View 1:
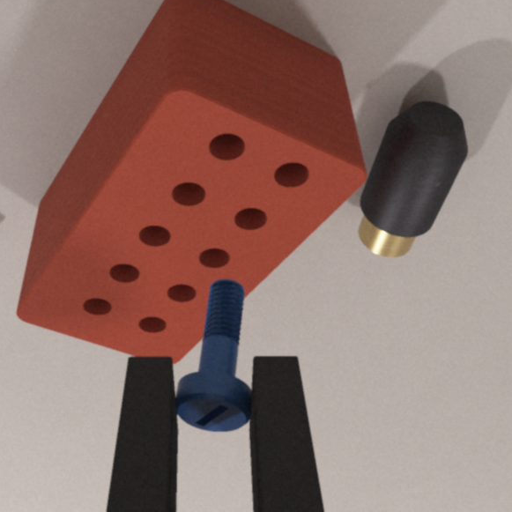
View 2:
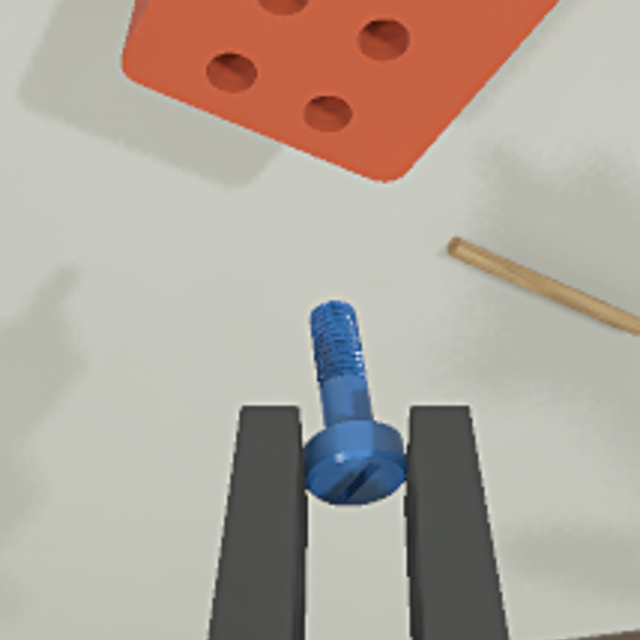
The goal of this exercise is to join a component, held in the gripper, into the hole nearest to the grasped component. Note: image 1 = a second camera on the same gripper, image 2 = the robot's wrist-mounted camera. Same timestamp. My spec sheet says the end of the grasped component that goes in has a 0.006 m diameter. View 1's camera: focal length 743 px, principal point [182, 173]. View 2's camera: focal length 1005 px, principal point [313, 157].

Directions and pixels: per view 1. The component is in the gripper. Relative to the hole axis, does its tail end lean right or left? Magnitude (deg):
Left, 7 degrees
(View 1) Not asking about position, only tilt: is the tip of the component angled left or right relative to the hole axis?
Right
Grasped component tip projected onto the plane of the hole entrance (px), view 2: [333, 118]
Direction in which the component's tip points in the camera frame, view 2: [-0.11, -0.68, 0.73]
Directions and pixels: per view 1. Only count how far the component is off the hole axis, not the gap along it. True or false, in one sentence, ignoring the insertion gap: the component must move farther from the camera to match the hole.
True, it must move farther from the camera.
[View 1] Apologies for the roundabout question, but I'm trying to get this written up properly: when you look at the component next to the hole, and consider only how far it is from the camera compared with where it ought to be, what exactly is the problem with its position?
It's too close to the camera
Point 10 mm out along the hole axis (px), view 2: [326, 161]
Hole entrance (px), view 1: [227, 147]
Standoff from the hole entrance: 0.036 m
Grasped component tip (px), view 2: [332, 314]
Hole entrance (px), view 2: [327, 114]
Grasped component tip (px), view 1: [227, 288]
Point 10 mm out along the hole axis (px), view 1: [228, 181]
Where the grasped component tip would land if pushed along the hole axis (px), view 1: [222, 144]
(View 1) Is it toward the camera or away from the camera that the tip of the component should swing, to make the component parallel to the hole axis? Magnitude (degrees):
Away, 1 degree
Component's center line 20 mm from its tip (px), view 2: [354, 457]
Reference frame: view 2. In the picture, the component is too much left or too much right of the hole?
Too much right
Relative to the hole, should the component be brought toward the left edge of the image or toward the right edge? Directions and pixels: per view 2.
It should be brought toward the left edge.
